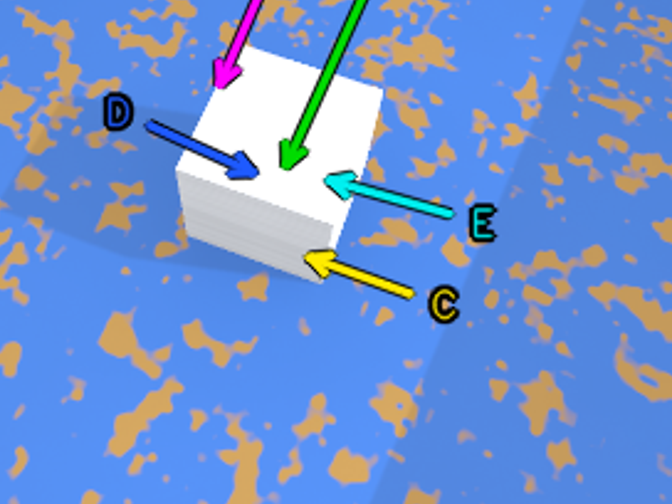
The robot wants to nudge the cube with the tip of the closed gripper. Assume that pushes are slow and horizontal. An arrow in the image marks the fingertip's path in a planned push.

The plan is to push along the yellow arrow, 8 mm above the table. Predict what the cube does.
It slides, and turns clockwise by about 30° (seen from above).
